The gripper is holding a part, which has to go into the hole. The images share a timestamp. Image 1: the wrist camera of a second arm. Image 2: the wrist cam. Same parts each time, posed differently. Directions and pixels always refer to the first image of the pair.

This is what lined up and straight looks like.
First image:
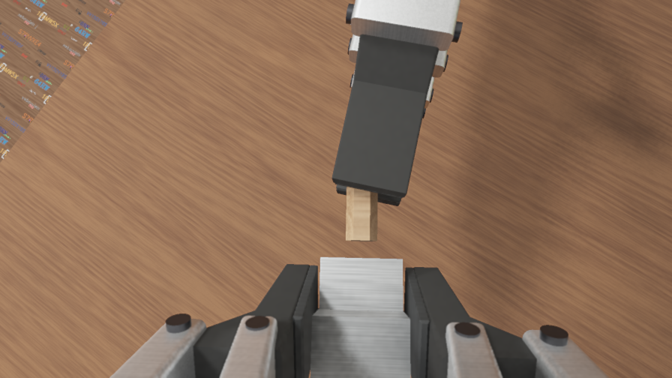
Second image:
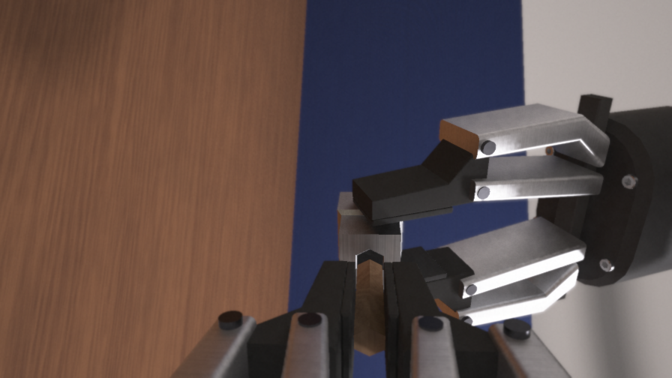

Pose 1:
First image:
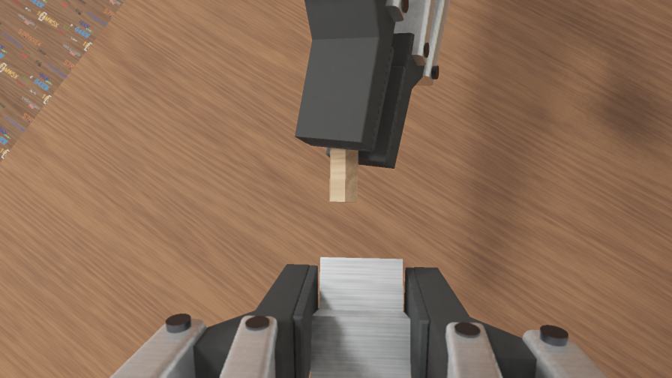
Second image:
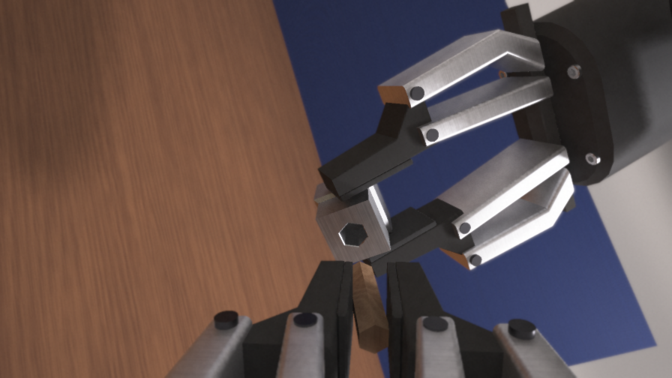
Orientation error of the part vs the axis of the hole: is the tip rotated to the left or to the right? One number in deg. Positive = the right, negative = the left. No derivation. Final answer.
0
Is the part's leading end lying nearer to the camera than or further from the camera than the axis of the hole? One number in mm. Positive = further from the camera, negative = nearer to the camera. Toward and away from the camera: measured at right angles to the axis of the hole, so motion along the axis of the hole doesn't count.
0.2
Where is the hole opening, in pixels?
(361, 258)
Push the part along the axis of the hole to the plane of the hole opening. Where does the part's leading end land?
(342, 257)

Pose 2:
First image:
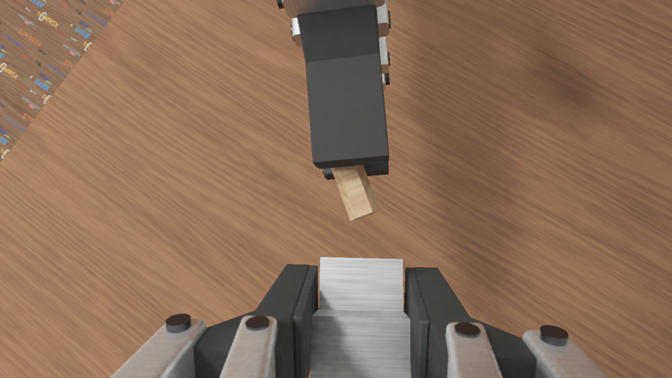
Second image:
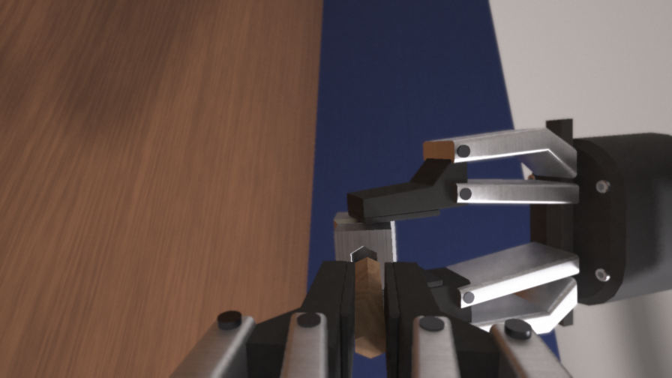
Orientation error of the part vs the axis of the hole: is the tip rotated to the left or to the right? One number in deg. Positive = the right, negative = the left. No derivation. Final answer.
21
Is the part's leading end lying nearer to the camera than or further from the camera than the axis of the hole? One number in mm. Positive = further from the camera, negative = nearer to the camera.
-1.4
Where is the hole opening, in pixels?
(361, 258)
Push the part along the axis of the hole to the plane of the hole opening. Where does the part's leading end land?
(364, 258)

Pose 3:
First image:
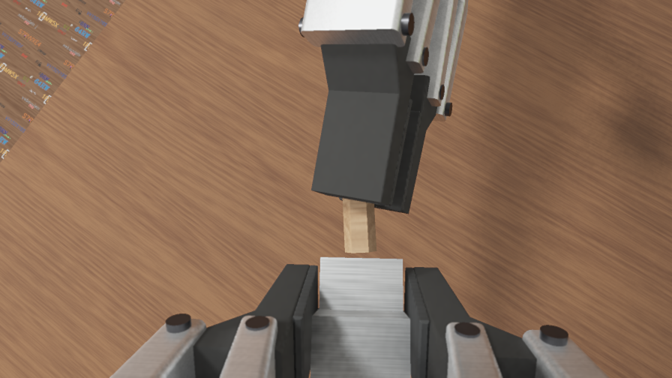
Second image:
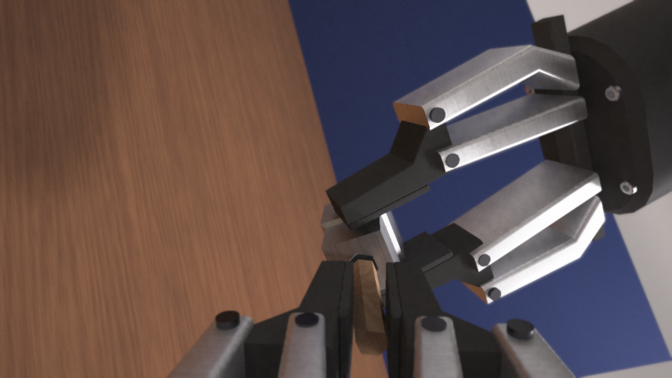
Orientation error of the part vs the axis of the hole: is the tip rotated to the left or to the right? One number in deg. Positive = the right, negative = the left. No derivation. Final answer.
4
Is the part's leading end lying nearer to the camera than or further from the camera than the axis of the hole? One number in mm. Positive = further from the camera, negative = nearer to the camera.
-0.1
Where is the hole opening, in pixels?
(361, 258)
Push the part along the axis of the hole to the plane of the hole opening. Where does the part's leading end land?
(360, 258)
